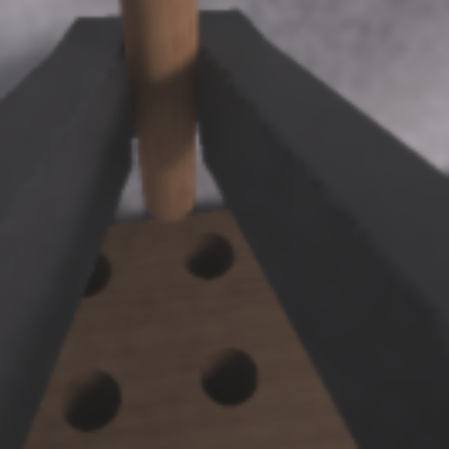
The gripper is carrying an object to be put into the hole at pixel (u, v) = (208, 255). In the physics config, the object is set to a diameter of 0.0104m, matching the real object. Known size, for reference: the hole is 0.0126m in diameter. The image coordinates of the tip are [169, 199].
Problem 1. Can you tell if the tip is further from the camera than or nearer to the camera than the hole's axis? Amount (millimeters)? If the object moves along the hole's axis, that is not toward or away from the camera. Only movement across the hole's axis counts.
Nearer, 7.7 mm

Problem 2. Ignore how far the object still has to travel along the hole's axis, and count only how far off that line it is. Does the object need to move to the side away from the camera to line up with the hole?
Yes

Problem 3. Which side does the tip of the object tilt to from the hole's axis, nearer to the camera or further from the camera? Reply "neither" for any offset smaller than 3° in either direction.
Further

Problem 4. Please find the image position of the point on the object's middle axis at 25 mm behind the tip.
[166, 140]

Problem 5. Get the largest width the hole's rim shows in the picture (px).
52 px

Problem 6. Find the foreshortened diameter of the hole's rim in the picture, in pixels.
46 px

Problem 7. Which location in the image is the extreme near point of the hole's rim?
[208, 279]

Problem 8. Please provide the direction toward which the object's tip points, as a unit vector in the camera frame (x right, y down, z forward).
[-0.05, 0.57, 0.82]

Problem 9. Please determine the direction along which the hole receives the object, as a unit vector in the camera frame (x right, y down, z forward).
[-0.04, 0.70, 0.71]

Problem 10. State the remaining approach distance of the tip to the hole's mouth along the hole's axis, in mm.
35.1 mm

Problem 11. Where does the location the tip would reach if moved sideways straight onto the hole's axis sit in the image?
[211, 168]

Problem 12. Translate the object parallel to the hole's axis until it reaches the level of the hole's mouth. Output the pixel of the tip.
[172, 285]
